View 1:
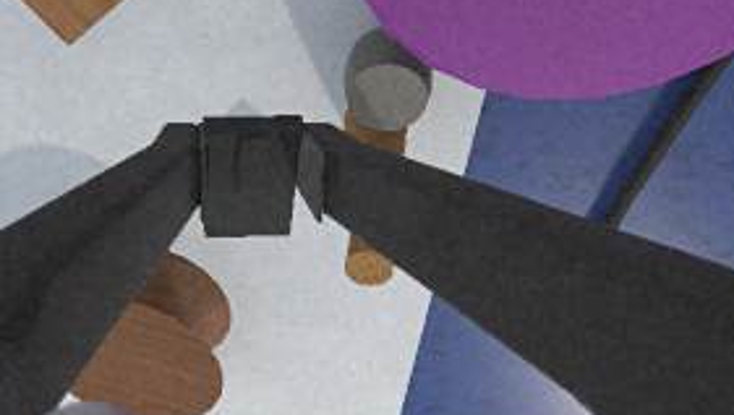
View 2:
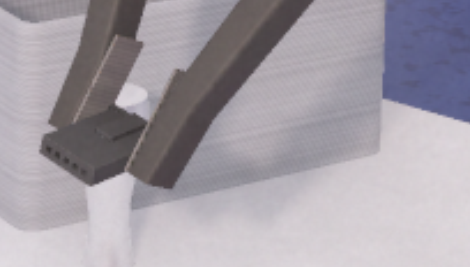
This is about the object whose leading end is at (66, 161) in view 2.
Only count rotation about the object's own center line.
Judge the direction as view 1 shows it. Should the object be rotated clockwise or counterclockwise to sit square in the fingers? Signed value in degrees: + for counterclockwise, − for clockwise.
-2
